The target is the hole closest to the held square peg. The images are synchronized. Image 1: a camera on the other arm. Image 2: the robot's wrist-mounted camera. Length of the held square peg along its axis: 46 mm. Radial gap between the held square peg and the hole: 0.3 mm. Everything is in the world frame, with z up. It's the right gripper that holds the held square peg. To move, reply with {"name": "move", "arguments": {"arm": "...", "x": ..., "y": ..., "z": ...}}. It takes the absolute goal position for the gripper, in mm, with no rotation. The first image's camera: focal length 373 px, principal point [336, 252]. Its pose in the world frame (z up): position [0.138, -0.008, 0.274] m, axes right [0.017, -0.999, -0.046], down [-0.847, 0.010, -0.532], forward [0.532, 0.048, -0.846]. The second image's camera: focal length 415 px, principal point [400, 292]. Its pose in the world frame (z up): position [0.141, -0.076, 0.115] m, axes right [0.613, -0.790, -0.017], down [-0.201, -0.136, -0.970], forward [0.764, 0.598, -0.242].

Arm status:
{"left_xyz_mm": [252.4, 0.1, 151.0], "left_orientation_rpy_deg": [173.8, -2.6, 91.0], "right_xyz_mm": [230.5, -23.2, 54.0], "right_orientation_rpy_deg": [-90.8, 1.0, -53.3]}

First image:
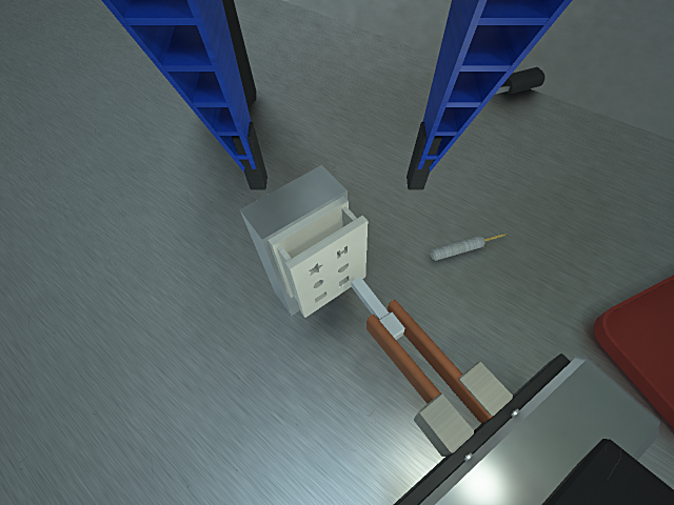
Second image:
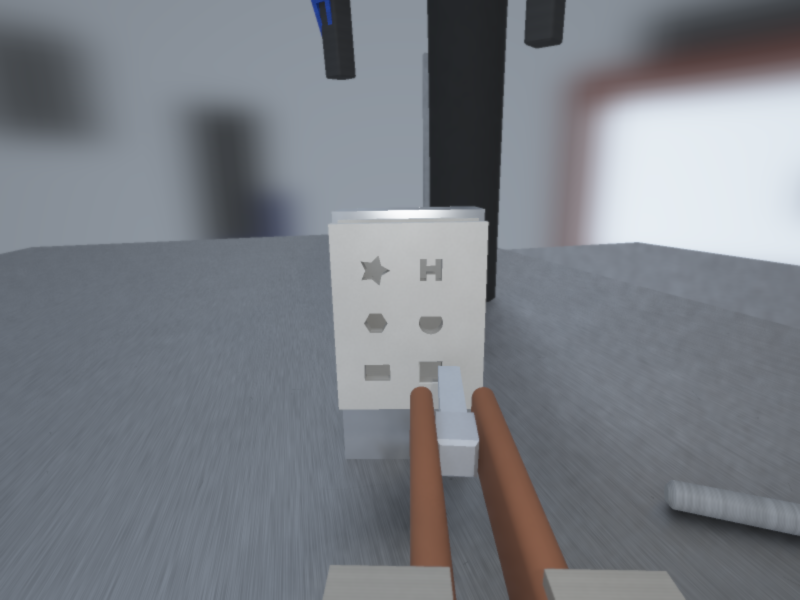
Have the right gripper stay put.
{"name": "move", "arguments": {"arm": "right", "x": 230.5, "y": -23.2, "z": 54.0}}
